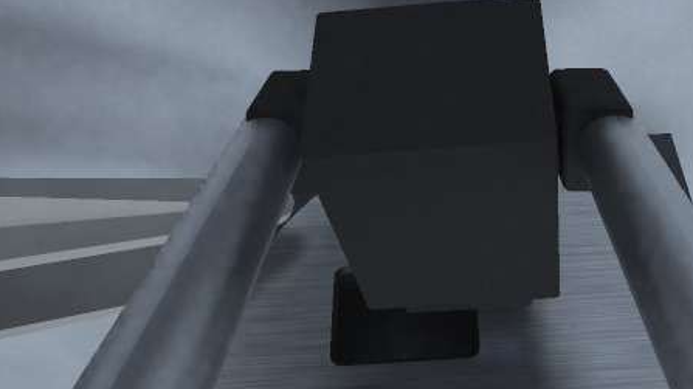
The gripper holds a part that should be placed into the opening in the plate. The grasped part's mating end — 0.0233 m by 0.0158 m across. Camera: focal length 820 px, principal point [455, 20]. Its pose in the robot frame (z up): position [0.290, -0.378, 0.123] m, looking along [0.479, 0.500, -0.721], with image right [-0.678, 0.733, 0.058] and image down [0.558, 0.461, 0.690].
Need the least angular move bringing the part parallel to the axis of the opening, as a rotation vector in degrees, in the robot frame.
[3, -3, -6]

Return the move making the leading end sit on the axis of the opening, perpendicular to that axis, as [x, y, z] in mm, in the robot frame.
[8.6, -9.1, 6.3]

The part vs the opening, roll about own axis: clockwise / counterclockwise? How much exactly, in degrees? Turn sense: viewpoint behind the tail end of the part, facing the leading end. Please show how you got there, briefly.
Across its leading end, its midline runs from [411, 274] to [526, 267]
Matched to the opening, that would run from [411, 276] to [526, 264]
So it's rolled about 2° clockwise
Final answer: clockwise, 2 degrees

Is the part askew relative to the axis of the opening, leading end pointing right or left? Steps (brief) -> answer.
Leading end at [468, 270]
50 mm back along its center line: [438, 123]
If it were straight, that would be at [469, 100]
The difference has a component of 33.0 px left
At about 6.72 px/mm, that's 33.0 / 6.72 = 4.9 mm
Its tail end leans asin(4.9 / 50) = 6° that way, so its leading end points right
Final answer: right

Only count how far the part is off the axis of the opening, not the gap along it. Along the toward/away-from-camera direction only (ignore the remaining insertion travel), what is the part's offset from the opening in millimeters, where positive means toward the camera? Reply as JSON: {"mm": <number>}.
{"mm": -6.3}

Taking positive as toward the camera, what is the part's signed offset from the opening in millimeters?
-6.3 mm

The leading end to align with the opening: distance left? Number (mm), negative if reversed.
12.6

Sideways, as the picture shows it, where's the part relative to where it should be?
Too far right

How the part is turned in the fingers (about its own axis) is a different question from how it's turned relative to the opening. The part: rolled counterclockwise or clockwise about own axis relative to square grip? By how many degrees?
0 degrees

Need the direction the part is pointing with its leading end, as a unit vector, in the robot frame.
[0.66, 0.75, -0.07]

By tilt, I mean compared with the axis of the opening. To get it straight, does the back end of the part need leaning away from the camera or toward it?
Away from the camera

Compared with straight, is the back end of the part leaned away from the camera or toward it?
Toward the camera

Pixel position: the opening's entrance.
[404, 310]

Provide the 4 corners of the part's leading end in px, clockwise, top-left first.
[412, 238], [523, 231], [529, 305], [411, 312]

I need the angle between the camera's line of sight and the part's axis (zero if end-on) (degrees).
25 degrees

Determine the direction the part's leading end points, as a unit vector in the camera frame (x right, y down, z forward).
[0.10, 0.66, 0.74]

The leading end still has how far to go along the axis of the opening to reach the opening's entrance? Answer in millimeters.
1.8 mm

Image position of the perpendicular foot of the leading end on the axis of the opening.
[404, 305]

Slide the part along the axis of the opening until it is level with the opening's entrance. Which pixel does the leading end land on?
[468, 275]

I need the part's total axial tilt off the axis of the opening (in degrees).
7 degrees
